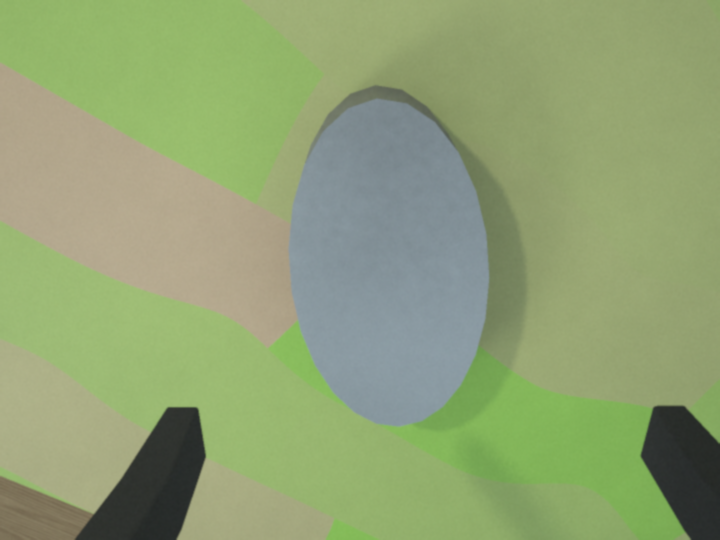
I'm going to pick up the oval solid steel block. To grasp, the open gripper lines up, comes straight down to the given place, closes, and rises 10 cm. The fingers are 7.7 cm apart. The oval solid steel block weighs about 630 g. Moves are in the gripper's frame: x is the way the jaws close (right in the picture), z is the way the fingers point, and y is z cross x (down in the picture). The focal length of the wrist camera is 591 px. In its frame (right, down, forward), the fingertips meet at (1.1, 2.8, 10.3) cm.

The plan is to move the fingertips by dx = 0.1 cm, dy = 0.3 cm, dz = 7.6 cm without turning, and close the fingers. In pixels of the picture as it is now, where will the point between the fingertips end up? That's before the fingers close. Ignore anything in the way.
(403, 262)

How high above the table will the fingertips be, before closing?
0.5 cm

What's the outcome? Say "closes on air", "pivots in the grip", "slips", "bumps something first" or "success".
success

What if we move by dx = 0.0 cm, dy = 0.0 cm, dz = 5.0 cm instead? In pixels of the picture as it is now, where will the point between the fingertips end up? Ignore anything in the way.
(405, 295)

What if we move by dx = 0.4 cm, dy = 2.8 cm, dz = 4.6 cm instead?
(417, 395)

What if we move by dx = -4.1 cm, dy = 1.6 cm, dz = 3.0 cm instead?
(232, 397)
